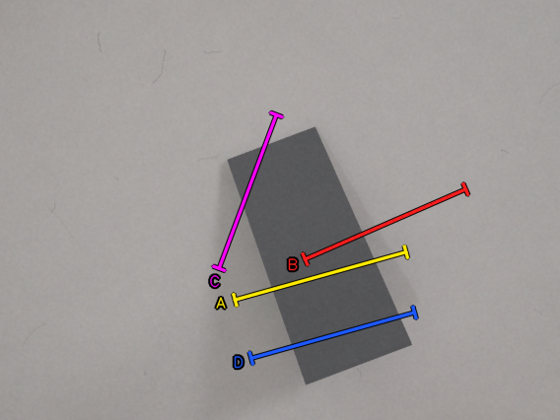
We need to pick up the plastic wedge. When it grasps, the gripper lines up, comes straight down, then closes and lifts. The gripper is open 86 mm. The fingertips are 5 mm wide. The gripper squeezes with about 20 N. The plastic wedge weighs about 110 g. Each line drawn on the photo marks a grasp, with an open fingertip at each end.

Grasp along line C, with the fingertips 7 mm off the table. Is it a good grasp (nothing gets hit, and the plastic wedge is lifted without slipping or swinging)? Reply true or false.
false
